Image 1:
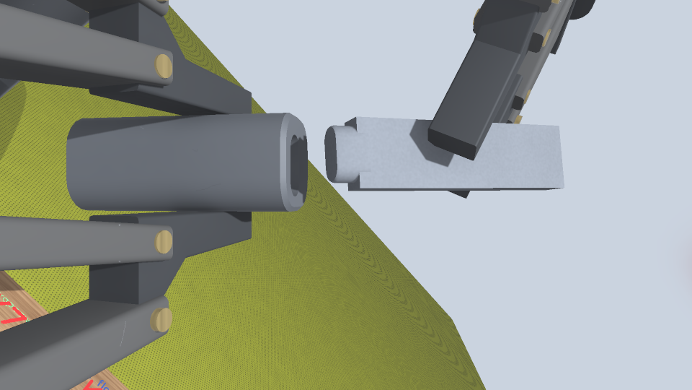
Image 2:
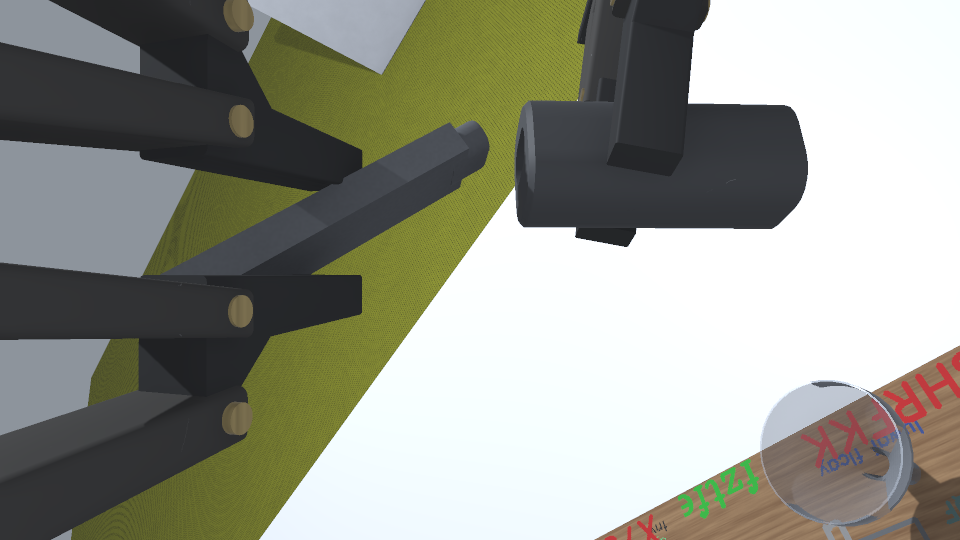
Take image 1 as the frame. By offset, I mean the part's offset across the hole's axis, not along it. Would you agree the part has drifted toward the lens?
Yes

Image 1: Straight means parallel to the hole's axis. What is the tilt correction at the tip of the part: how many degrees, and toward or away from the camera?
34° away from the camera

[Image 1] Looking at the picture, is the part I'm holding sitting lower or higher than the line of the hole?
higher

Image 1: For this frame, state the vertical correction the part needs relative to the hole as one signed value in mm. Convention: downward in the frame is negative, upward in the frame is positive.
-2.6 mm
